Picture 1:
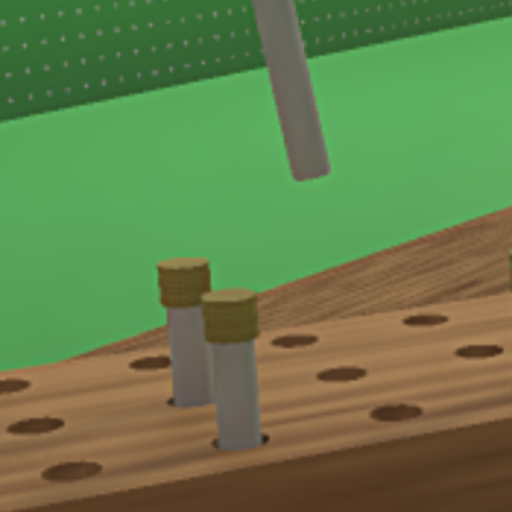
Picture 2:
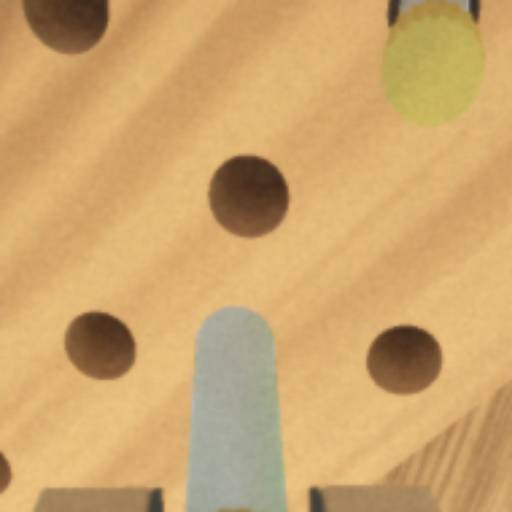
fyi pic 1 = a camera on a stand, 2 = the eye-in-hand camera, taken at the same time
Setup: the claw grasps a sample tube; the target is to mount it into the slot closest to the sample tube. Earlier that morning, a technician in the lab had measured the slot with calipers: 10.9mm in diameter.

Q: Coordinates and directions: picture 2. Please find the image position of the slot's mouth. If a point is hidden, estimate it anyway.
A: (248, 197)
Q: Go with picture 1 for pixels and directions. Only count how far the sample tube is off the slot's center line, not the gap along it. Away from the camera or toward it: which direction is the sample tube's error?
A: Away from the camera.
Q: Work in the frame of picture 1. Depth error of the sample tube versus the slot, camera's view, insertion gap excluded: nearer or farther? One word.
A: farther
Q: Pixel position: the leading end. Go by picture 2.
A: (234, 340)
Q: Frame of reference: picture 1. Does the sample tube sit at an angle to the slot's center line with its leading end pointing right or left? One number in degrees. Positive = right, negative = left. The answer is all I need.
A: 9
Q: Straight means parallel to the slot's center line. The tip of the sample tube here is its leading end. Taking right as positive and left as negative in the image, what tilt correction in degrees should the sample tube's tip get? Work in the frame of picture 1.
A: -9°
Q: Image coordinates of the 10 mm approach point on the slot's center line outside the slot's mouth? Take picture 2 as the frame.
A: (238, 224)
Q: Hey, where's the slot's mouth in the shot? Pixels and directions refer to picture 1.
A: (341, 374)
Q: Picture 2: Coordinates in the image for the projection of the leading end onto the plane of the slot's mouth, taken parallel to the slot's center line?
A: (278, 201)
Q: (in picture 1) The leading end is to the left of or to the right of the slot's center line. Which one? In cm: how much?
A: Left, 0.34 cm
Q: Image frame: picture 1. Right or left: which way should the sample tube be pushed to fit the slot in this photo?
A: It should be pushed to the right.
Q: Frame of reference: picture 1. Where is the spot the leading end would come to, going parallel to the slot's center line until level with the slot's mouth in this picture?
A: (325, 373)
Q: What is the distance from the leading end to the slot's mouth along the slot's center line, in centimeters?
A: 4.28 cm
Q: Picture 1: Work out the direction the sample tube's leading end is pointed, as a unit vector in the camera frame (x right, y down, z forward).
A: [0.17, 0.96, 0.24]
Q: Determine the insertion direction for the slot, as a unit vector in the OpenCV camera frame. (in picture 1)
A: [0.02, 0.97, 0.23]
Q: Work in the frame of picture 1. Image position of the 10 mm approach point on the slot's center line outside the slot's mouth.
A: (339, 329)
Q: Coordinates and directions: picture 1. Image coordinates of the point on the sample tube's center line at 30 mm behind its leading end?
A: (280, 35)
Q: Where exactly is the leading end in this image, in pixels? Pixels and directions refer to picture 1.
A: (312, 176)
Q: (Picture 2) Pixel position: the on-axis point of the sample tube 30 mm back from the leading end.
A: (236, 480)
